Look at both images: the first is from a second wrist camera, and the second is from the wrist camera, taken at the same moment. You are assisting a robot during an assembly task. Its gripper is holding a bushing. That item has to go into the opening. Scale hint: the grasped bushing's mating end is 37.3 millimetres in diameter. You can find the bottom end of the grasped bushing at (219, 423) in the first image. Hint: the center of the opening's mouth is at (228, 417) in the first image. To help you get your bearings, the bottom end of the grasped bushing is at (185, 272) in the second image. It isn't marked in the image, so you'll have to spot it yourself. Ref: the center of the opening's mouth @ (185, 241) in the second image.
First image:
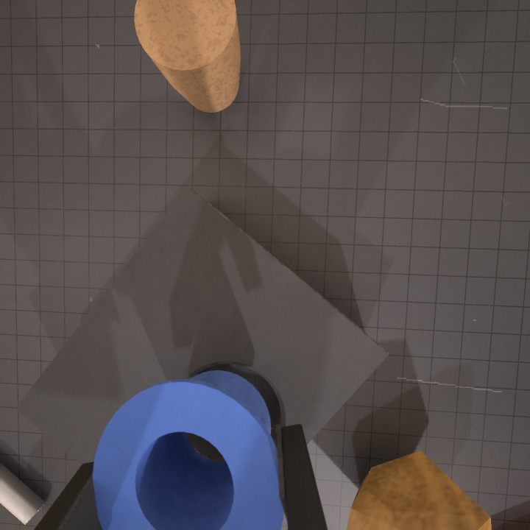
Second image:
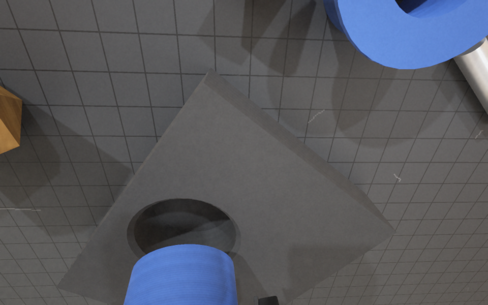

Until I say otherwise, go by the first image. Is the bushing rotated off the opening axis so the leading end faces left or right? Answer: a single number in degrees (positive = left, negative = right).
-7

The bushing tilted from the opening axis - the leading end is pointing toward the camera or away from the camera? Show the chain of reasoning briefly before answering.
If it were straight, the bushing would be seen about 37° from end-on
It's seen about 33° from end-on
Its rear end leans 37 - 33 = 4° toward the camera, so its leading end points away from the camera
Answer: away

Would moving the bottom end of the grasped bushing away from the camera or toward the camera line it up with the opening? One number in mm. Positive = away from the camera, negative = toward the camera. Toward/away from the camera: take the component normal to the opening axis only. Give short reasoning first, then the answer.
The first image: leading end at (219, 423), opening at (228, 417)
The second image: leading end at (185, 272), opening at (185, 241)
Let g be the gap along the axis, d the offset away from the first image's camera, and s the offset to the right in the first image
s ≈ -2.5 mm
In the first image it looks 2.7 mm out along the axis: 0.58 g + 0.81 d + 0.01 s = 2.7
In the second image it looks 11.0 mm out along the axis: 0.78 g - 0.63 d - 0.03 s = 11.0
Solving: g = 10.6 mm, d = -4.2 mm
Answer: 4.2
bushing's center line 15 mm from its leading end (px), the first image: (202, 452)
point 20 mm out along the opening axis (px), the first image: (215, 458)
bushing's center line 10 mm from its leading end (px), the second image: (183, 302)
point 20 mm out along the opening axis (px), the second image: (175, 291)
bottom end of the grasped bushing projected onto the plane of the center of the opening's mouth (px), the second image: (189, 248)
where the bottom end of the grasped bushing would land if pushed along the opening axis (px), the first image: (225, 405)

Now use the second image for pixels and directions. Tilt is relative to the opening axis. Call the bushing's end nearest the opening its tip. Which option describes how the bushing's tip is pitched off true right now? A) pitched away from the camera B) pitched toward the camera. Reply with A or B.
B

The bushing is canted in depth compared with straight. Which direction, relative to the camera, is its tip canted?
Toward the camera
